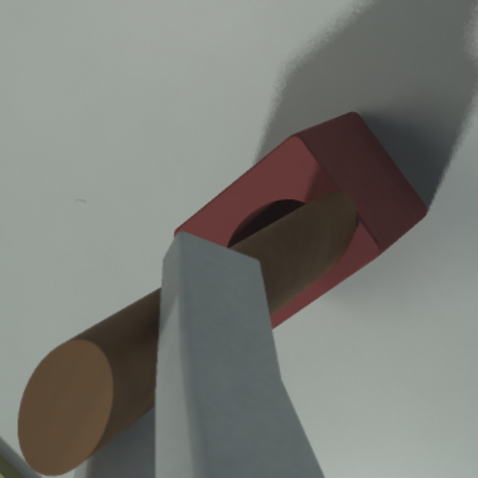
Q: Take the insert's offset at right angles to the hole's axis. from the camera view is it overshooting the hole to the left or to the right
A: to the right
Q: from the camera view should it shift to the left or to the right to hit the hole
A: to the left
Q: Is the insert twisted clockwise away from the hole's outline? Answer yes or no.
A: No
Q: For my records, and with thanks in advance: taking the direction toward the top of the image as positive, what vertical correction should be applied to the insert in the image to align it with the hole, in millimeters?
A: -2.2 mm
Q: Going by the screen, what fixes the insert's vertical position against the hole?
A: Bring it lower
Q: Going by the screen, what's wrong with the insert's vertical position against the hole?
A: It's high
